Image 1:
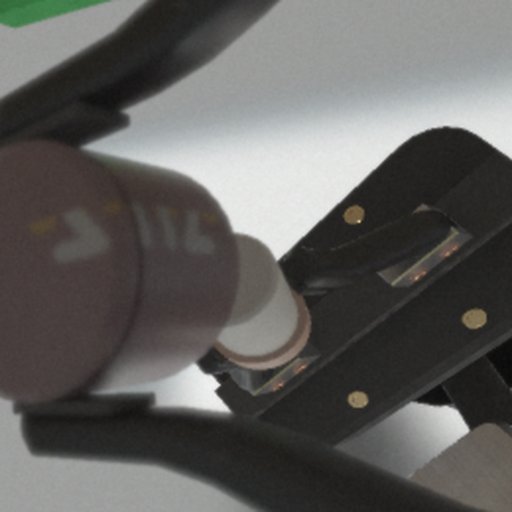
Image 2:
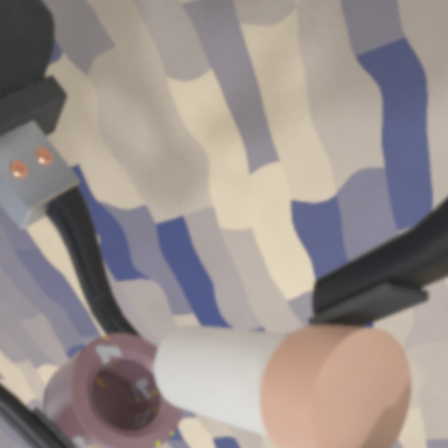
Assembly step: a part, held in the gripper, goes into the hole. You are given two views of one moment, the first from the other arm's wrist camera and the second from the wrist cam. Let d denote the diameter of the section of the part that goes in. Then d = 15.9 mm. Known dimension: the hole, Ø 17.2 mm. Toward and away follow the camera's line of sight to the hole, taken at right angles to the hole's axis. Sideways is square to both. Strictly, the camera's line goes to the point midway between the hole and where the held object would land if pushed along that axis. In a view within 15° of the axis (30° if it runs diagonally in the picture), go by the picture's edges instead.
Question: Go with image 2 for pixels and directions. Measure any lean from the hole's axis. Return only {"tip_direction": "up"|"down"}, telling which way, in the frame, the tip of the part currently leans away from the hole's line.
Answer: {"tip_direction": "up"}
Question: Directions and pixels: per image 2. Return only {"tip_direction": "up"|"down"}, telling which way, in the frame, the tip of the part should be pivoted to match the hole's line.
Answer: {"tip_direction": "down"}
